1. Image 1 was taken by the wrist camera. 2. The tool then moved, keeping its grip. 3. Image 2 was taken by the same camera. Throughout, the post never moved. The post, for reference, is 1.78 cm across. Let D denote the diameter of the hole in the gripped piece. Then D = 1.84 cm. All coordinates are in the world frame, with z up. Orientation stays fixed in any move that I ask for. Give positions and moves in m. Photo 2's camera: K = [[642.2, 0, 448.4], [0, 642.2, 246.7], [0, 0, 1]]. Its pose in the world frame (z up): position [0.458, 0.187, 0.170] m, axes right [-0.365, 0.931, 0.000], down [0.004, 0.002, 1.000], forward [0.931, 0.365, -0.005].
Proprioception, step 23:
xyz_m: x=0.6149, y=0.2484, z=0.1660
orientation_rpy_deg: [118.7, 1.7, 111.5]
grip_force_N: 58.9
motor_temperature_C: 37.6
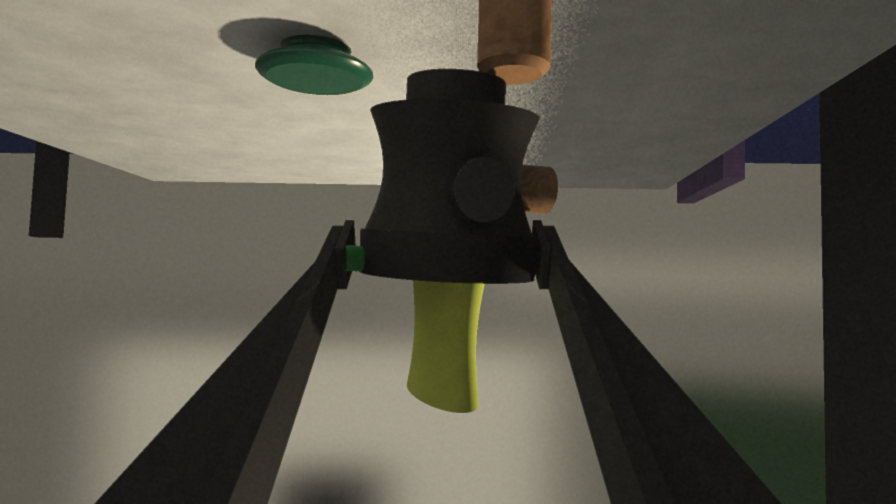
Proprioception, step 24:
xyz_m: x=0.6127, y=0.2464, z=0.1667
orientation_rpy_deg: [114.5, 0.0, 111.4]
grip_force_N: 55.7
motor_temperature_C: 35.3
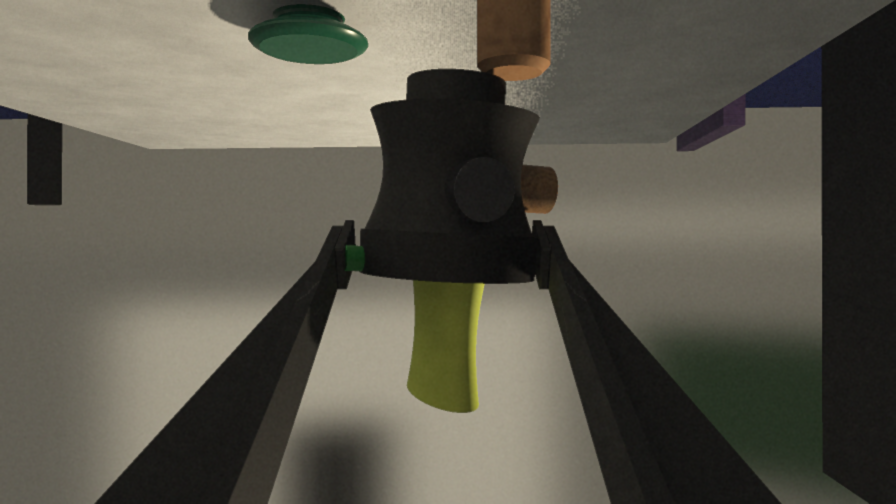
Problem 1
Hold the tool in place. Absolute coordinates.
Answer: x=0.6127, y=0.2464, z=0.1667
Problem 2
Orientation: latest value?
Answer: [114.5, 0.0, 111.4]
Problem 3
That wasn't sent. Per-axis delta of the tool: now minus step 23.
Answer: x=-0.0022, y=-0.0020, z=0.0007
